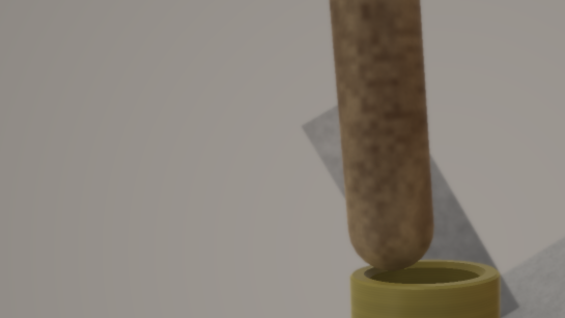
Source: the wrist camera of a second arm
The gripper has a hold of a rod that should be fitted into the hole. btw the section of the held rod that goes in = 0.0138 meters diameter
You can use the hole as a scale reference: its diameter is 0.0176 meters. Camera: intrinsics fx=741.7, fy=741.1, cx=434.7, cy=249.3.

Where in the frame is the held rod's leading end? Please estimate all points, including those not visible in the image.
[394, 269]

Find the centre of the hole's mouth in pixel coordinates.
[424, 271]

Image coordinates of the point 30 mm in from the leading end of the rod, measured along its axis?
[380, 79]

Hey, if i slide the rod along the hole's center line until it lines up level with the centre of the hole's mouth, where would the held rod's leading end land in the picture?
[394, 270]

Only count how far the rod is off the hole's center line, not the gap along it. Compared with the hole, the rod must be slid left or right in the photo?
Right

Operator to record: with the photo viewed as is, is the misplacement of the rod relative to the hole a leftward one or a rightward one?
Leftward

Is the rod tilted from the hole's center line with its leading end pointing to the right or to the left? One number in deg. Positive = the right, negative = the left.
3

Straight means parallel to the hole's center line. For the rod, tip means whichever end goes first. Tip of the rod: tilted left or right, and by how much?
Right by 3°
